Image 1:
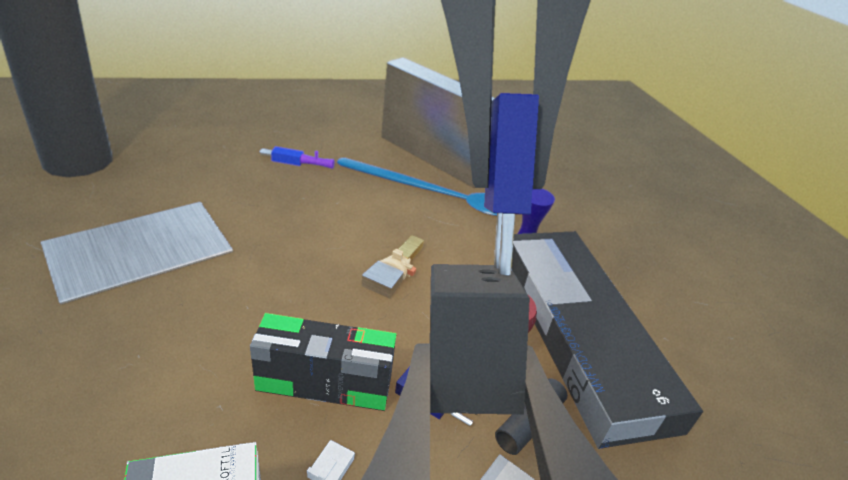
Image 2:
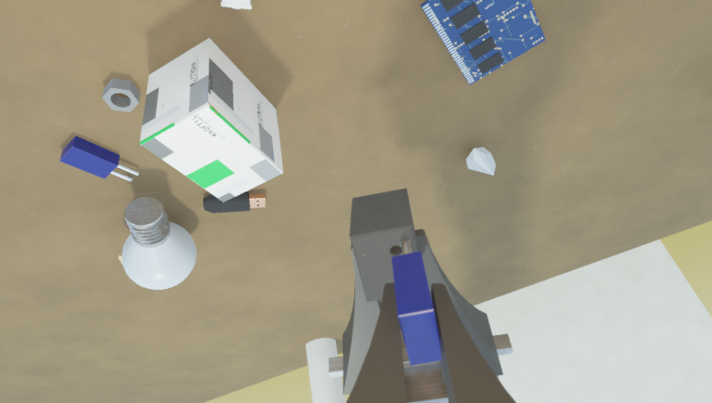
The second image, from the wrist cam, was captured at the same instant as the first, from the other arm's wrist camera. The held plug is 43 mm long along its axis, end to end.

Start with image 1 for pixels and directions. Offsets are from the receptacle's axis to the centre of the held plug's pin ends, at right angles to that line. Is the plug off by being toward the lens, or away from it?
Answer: Away from the lens, 4 mm.
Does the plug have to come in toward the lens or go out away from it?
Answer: in
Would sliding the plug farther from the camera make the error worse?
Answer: Yes
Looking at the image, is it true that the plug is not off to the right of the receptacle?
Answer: No
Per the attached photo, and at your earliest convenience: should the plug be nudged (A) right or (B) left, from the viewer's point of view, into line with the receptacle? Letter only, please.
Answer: B
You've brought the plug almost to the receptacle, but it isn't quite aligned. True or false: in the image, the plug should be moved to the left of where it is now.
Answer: True
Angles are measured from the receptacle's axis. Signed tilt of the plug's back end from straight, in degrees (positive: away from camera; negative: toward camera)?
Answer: +3°
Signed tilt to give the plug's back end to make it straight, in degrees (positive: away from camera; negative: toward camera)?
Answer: -3°
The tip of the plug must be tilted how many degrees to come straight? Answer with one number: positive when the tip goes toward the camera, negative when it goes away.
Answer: -3°
